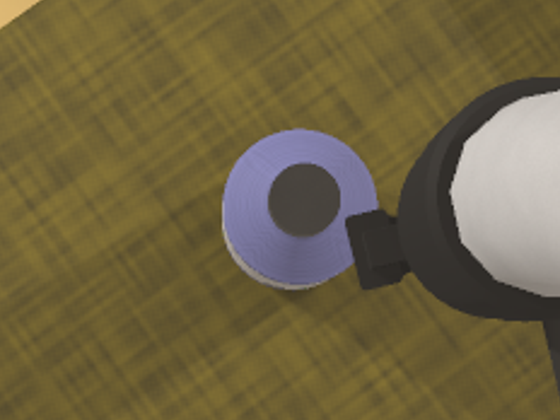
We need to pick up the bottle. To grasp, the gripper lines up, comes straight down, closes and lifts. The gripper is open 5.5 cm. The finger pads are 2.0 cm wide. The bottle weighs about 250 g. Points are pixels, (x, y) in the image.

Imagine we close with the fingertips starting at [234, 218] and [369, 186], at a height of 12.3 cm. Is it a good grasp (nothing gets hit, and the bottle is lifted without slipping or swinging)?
Yes
